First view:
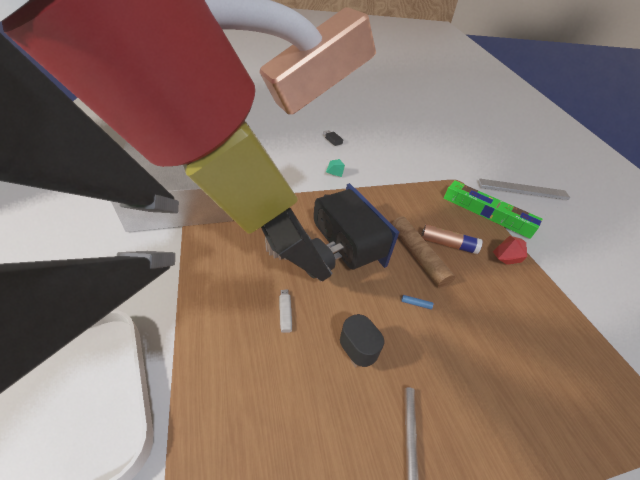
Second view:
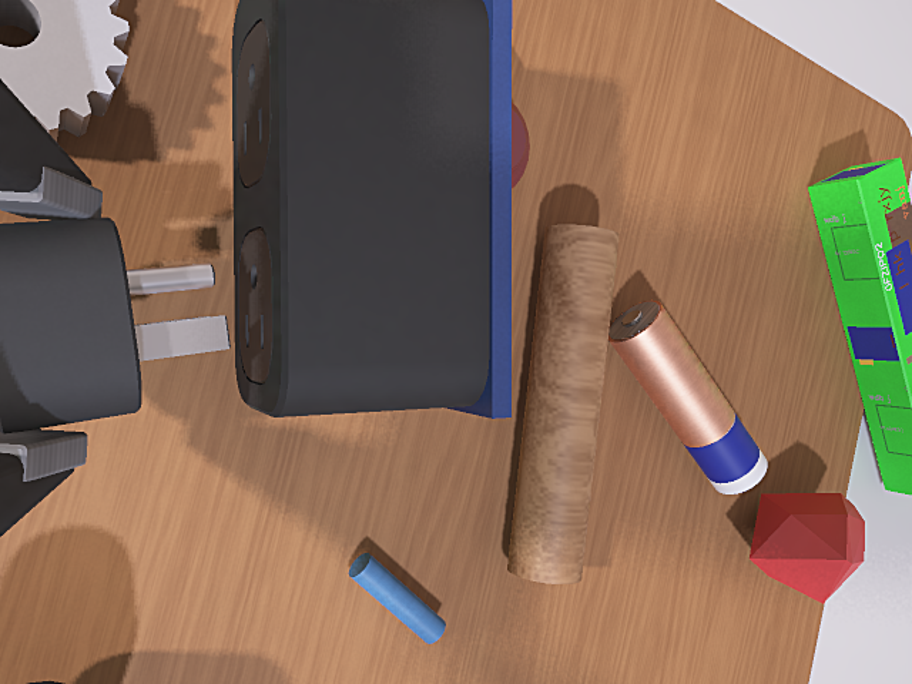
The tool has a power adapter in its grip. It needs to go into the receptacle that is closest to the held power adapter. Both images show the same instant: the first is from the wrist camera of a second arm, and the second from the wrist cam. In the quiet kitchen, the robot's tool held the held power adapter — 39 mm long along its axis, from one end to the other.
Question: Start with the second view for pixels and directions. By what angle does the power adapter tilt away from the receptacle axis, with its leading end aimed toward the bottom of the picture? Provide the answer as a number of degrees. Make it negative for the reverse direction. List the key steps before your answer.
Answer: Leading end at (217, 305)
30 mm back along its center line: (44, 324)
If it were straight, that would be at (42, 304)
The difference has a component of 20.2 px toward the bottom of the picture
At about 5.7 px/mm, that's 20.2 / 5.7 = 3.5 mm
Its back end leans asin(3.5 / 30) = 7° that way, so its leading end points toward the top of the picture
So: -7
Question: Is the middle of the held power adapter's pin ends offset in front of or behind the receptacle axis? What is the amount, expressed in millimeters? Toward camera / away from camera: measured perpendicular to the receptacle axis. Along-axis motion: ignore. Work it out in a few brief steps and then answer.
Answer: The second view: leading end at (217, 305), receptacle at (254, 306)
The first view: leading end at (337, 246), receptacle at (344, 247)
Let g be the gap along the axis, d the offset away from the second view's camera, and s the offset downward in the second view
s ≈ -0.2 mm
In the second view it looks 6.9 mm out along the axis: 0.97 g + 0.23 d = 6.9
In the first view it looks -2.7 mm across the axis (down is positive): 0.59 d + 0.81 s = -2.7
Solving: g = 8.1 mm, d = -4.3 mm
So: In front, 4.3 mm
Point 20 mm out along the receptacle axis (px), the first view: (327, 253)
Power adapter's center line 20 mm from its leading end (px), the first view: (321, 254)
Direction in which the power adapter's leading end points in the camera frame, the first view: [0.80, -0.36, 0.47]
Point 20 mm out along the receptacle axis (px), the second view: (149, 305)
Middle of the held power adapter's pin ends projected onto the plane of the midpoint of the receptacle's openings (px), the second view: (259, 305)
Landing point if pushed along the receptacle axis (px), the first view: (344, 244)
